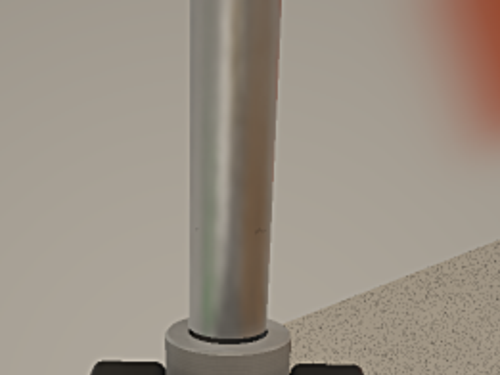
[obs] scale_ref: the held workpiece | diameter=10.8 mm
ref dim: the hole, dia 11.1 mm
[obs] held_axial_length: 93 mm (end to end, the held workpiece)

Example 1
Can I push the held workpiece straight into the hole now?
Yes. It's lined up and straight, so slide it straight in.
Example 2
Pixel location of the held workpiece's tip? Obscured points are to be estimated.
[227, 326]
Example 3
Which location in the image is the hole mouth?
[228, 331]
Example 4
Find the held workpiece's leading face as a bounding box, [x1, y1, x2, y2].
[189, 314, 266, 338]
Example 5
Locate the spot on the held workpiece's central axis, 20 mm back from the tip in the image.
[231, 176]
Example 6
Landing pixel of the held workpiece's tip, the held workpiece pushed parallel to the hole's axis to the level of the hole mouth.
[227, 331]
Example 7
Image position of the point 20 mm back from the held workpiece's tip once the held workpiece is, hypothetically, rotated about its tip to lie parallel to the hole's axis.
[229, 176]
